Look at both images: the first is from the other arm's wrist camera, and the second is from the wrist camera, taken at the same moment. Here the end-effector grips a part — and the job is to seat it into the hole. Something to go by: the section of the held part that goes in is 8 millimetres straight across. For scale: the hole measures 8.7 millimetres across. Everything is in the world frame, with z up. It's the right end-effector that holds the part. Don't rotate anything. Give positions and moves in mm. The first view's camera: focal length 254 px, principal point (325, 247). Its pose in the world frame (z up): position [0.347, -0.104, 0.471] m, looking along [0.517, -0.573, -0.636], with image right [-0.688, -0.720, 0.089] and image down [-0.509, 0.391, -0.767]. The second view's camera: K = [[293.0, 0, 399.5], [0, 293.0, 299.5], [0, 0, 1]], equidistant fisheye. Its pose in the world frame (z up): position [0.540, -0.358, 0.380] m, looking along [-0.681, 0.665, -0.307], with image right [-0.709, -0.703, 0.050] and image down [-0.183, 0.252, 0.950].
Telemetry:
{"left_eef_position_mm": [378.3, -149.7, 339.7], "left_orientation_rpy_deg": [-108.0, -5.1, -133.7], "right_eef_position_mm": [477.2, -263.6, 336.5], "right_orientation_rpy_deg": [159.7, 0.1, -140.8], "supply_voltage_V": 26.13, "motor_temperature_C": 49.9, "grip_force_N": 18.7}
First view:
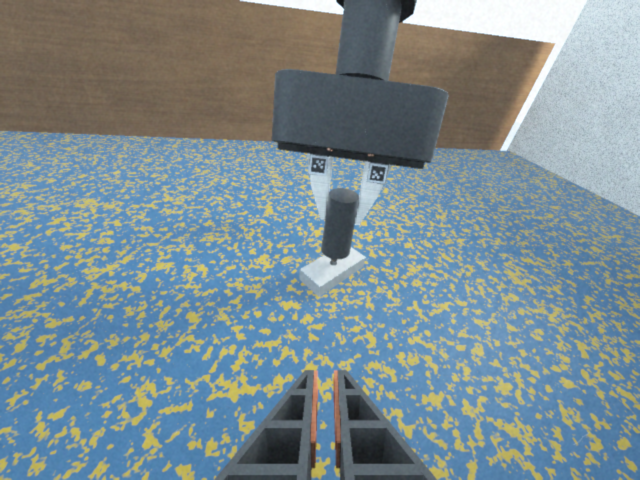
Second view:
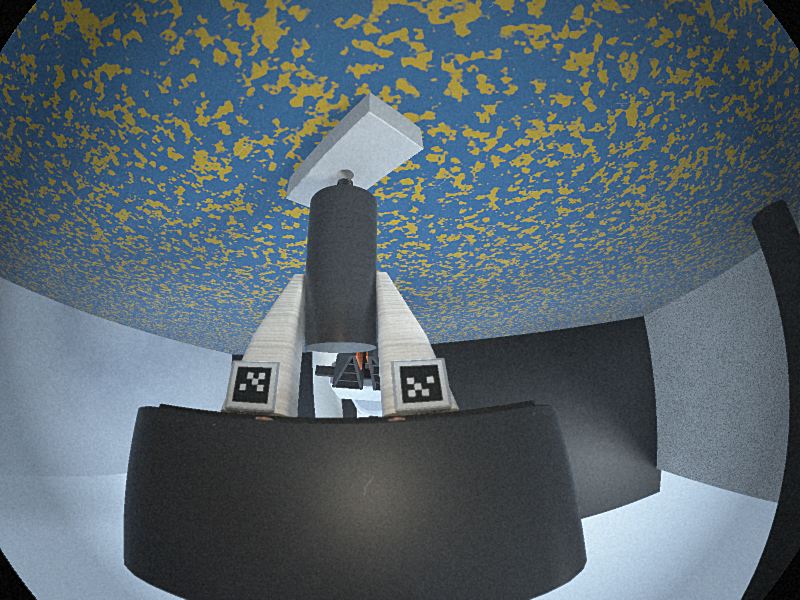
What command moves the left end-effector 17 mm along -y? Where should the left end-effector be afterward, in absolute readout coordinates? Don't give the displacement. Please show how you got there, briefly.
Now at [378.3, -149.7, 339.7]
Move by [0.0, -17.0, 0.0]
x: 378.3 + 0.0 = 378.3
y: -149.7 - 17.0 = -166.7
z: 339.7 + 0.0 = 339.7
Answer: [378.3, -166.7, 339.7]
